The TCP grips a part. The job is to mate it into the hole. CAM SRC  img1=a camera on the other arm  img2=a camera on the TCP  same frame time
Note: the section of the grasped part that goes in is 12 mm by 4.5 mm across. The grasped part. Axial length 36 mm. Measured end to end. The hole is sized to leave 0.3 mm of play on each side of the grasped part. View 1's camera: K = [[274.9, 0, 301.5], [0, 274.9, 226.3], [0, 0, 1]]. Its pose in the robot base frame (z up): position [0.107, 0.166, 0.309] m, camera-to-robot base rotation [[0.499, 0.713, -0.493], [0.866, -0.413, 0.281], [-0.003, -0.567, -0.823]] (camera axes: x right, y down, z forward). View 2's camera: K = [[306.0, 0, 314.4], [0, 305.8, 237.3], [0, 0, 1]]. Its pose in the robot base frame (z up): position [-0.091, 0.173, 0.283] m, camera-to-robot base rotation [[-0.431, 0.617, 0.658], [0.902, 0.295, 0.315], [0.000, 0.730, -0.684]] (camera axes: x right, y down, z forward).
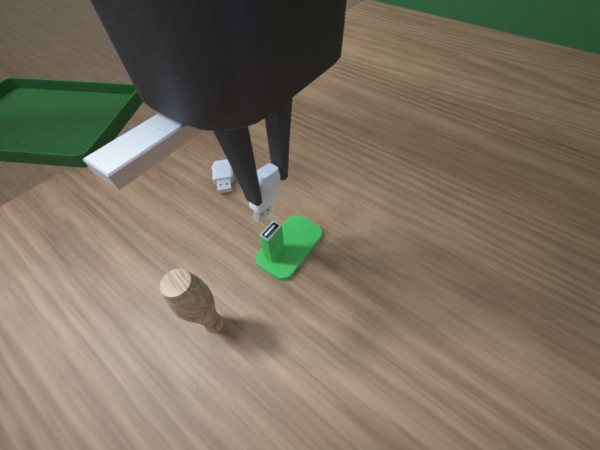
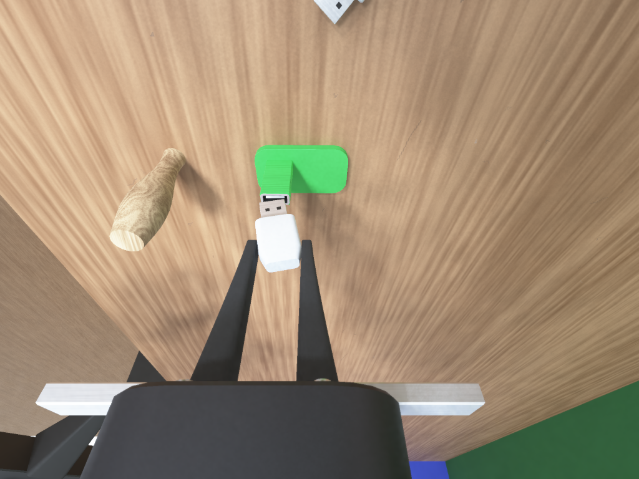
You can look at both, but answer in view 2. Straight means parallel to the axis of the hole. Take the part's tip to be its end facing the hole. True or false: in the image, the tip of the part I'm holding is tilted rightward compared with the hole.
False
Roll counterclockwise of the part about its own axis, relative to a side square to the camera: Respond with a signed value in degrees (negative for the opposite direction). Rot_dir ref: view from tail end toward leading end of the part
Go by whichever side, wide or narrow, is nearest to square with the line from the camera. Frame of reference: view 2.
-1
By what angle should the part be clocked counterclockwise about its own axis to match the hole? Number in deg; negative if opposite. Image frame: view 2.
0
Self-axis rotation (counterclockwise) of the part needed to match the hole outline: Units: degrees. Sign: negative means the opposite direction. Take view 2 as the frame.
0
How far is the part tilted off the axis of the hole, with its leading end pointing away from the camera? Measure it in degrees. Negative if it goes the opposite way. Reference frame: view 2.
-2
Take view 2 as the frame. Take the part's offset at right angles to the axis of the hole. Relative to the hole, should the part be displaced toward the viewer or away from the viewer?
Away from the viewer
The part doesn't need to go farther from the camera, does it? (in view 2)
Yes, it does.
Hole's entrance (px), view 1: [270, 230]
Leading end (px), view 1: [261, 216]
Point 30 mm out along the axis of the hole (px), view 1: [265, 200]
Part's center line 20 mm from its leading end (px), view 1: [264, 192]
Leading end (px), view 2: [272, 203]
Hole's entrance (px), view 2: [275, 199]
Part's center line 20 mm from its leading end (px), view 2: [277, 235]
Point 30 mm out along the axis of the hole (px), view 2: [269, 242]
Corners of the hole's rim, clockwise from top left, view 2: [262, 195], [286, 195], [287, 203], [263, 203]
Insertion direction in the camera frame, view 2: [0.00, -0.73, 0.68]
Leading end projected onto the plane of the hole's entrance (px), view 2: [274, 190]
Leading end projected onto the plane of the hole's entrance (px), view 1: [263, 225]
